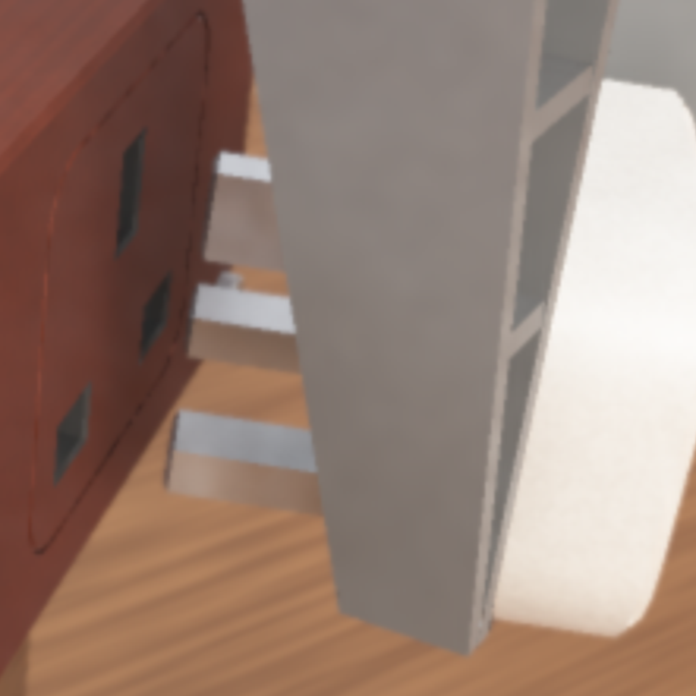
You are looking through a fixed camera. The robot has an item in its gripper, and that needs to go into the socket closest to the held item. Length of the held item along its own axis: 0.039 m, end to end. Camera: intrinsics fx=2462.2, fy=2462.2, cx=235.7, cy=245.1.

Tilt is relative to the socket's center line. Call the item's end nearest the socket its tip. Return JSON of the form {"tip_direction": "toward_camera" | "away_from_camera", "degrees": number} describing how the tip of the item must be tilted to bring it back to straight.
{"tip_direction": "away_from_camera", "degrees": 13}

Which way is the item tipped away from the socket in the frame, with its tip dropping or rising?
dropping
